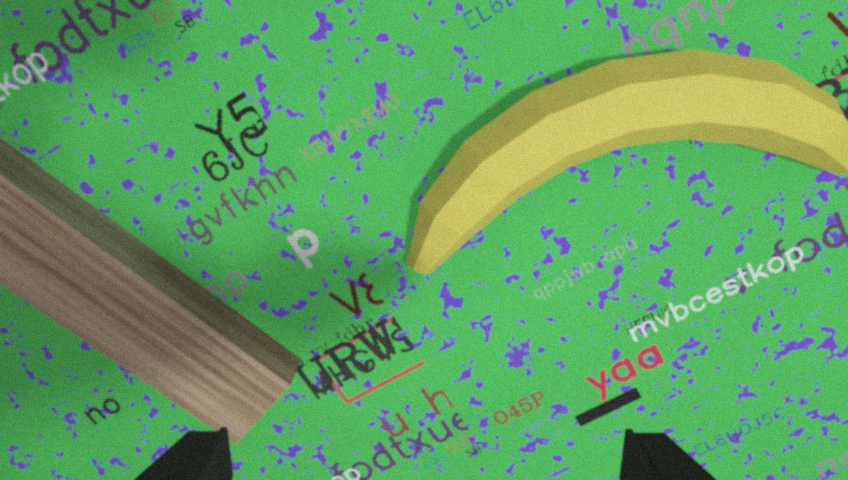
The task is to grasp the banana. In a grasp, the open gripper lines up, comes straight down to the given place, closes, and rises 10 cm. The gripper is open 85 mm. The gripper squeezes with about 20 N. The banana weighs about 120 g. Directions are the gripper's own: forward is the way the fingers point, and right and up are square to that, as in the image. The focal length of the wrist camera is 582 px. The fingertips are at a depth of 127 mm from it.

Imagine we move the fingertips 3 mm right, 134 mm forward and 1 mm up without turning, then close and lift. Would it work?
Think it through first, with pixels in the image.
Open fingertips: (335, 248) and (530, 248)
Their height above the table: 15 mm
Way in: clear.
The fingers overlap it by 8 mm from their tips.
They meet a corner or a slope.
That's too steep for friction to hold.
Answer: No
